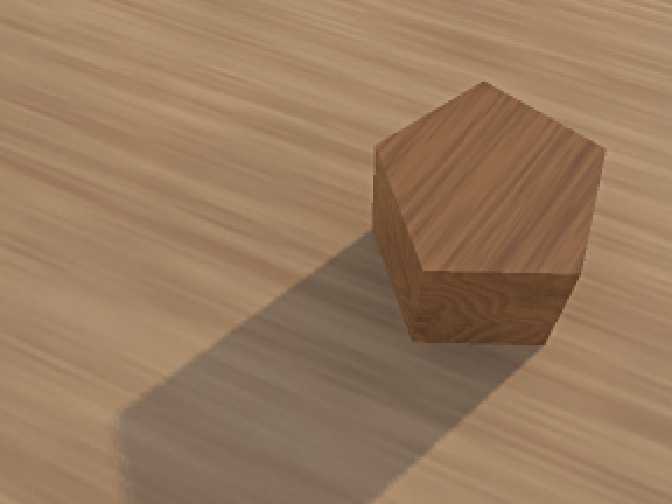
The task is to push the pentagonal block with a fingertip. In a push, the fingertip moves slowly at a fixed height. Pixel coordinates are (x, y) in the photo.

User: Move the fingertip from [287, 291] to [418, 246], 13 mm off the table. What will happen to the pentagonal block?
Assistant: It slides along with almost no turn.
